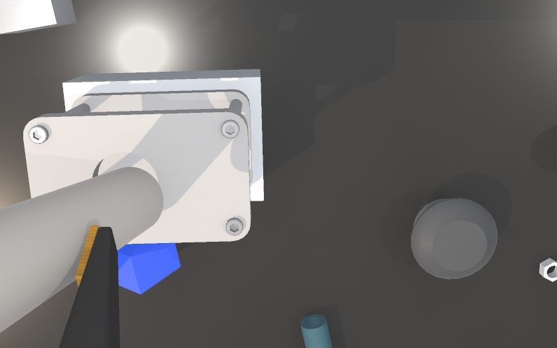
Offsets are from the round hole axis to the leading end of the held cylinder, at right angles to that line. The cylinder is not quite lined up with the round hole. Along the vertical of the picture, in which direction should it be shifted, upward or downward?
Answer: Upward

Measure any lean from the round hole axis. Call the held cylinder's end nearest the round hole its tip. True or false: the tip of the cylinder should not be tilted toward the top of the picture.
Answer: False

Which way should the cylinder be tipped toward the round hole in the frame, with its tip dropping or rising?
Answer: rising

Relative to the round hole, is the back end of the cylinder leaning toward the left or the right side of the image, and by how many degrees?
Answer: Toward the left side, 8 degrees

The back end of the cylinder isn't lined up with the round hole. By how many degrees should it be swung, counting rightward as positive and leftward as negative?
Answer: +8°

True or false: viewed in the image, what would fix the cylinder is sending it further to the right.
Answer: False

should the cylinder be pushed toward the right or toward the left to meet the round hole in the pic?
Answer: toward the left

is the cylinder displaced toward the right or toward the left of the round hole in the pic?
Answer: toward the right
